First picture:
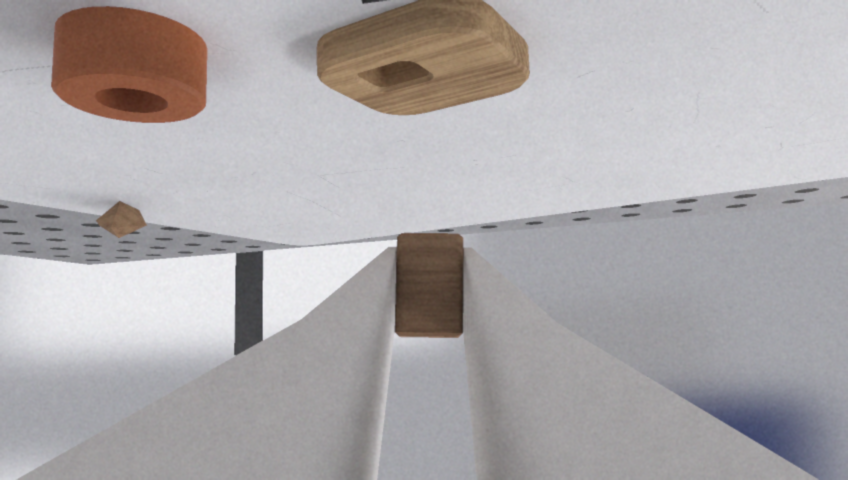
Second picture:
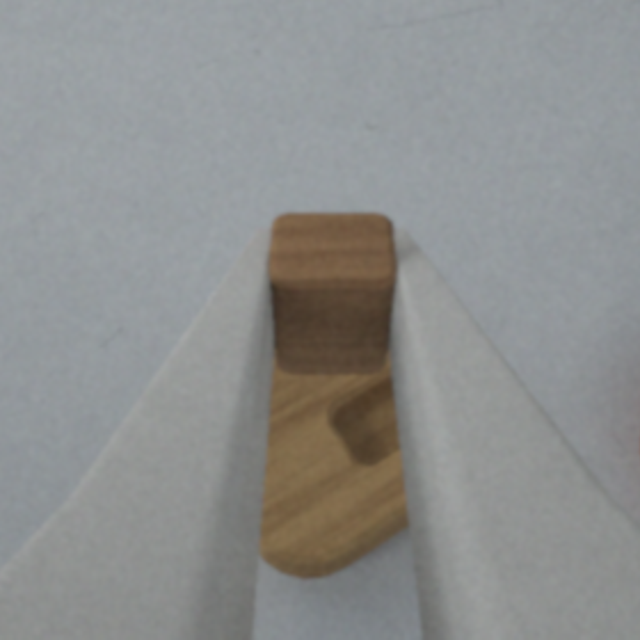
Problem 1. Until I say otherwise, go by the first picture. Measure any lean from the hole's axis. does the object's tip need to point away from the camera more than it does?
no
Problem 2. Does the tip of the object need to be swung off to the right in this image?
No.
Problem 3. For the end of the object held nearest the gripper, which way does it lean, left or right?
left
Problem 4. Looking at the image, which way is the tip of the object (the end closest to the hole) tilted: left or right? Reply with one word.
right
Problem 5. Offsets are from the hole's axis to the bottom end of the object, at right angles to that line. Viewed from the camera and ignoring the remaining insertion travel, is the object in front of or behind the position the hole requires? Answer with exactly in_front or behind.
in_front
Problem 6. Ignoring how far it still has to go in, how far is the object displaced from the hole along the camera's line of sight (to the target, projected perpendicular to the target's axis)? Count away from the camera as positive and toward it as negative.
-9.5 mm
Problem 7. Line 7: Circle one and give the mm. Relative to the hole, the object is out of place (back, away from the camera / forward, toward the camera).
Forward, toward the camera, 9.5 mm
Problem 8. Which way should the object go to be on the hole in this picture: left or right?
left
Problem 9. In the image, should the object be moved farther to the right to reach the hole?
No
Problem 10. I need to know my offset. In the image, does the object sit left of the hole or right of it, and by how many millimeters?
Right of it, 7.5 mm
